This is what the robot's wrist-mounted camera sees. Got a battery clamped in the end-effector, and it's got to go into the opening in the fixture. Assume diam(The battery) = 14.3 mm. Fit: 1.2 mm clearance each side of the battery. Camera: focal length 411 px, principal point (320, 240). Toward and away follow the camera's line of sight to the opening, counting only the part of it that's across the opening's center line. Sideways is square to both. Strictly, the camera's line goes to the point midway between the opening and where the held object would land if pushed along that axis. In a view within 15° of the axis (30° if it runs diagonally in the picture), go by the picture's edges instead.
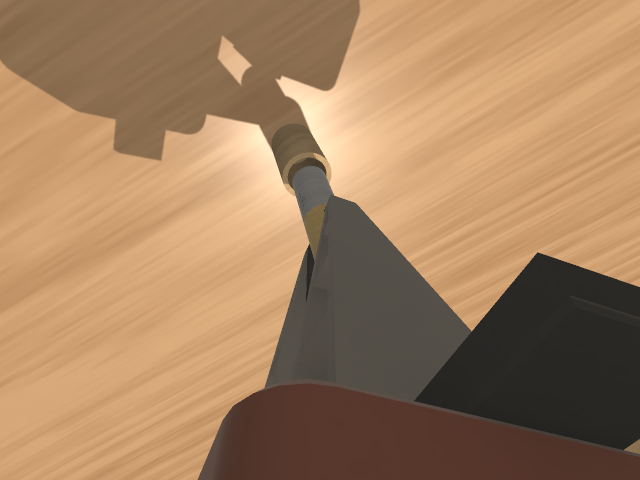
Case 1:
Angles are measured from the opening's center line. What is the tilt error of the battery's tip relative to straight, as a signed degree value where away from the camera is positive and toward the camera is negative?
-3°
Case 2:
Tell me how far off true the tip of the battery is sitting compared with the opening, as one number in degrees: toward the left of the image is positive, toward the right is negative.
-3°
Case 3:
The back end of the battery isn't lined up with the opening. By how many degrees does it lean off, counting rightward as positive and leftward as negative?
-3°
